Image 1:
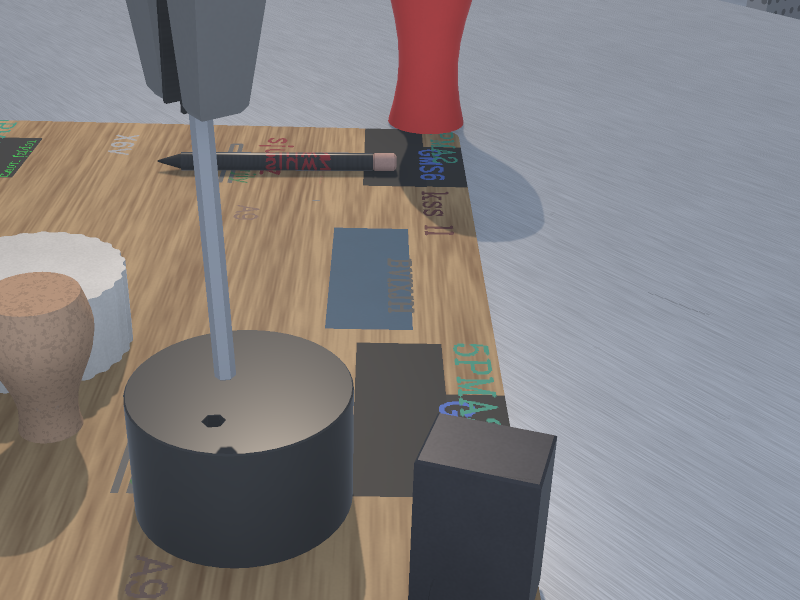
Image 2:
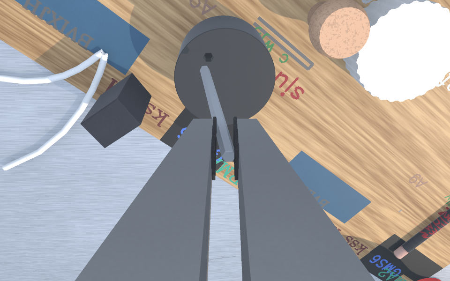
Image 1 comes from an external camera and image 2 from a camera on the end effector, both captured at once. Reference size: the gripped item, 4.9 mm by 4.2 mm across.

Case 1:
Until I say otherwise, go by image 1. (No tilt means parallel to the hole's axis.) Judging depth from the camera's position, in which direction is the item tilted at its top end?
Away from the camera's position

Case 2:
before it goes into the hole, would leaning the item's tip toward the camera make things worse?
yes

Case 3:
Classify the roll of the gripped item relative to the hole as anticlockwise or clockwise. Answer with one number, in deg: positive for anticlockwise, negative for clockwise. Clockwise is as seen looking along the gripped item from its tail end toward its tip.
0.0

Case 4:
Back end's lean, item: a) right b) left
b

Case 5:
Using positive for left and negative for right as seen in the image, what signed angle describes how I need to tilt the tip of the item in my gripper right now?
1.9°
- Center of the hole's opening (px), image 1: (213,420)
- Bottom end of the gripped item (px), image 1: (225,376)
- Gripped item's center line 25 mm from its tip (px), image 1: (215,274)
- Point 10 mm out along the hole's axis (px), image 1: (211,384)
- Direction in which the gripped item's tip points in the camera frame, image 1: [0.02, 0.92, 0.38]
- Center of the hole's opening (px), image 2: (208,57)
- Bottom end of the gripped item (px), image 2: (204,69)
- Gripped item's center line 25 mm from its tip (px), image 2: (210,89)
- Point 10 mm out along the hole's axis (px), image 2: (208,63)
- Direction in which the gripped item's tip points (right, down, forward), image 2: [-0.15, -0.52, 0.84]
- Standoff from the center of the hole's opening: 12.1 mm
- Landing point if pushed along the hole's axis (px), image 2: (205,62)
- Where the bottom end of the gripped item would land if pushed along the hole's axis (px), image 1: (227,420)

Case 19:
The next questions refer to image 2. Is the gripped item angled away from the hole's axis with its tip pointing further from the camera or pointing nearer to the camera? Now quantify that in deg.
1.1° nearer

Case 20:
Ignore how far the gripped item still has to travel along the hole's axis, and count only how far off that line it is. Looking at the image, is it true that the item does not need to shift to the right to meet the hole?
No

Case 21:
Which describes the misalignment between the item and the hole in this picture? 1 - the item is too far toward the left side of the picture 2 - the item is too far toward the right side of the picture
1
